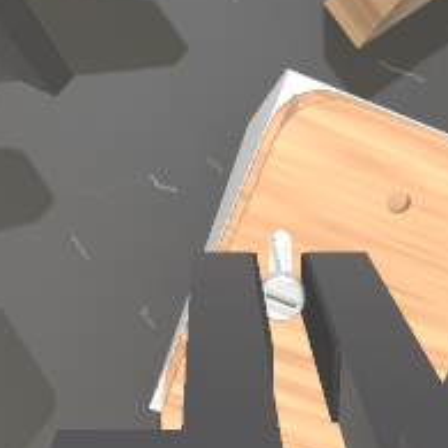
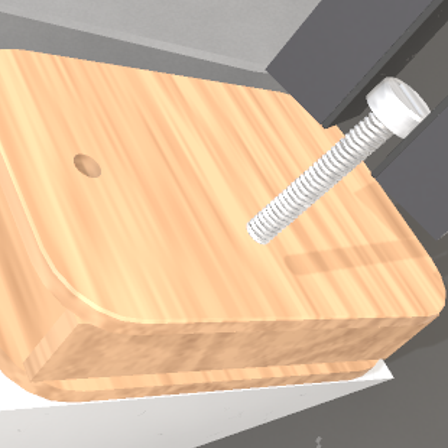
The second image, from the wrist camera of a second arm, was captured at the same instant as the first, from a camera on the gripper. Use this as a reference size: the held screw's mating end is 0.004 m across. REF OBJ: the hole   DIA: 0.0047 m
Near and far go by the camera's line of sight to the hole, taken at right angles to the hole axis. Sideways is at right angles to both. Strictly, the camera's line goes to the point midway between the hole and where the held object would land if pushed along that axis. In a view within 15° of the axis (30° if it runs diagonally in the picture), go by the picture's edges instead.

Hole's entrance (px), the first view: [398, 202]
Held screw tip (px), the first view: [280, 240]
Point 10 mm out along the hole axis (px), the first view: [409, 215]
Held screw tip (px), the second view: [256, 233]
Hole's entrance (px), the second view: [87, 165]
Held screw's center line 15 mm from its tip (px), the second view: [335, 164]
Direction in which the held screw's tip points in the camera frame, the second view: [-0.54, 0.62, 0.56]
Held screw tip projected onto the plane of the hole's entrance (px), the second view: [212, 280]
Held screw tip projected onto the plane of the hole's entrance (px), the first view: [276, 225]
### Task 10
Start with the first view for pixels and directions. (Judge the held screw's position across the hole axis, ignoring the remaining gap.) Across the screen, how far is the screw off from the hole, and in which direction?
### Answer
23.1 mm to the left
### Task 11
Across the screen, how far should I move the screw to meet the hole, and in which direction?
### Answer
23.1 mm to the right
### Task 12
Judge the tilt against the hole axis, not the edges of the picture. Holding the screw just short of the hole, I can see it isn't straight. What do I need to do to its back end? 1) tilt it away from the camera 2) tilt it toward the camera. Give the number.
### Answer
2
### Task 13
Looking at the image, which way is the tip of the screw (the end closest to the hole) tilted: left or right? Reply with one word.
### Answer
right
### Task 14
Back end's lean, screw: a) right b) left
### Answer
b
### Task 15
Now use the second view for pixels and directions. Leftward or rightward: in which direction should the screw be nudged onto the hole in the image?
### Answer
Leftward
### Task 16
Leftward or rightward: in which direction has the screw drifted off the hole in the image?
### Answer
Rightward
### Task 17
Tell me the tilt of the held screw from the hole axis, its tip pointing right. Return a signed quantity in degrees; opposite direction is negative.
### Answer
-5
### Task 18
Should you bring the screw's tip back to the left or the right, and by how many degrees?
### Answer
The right, 5°
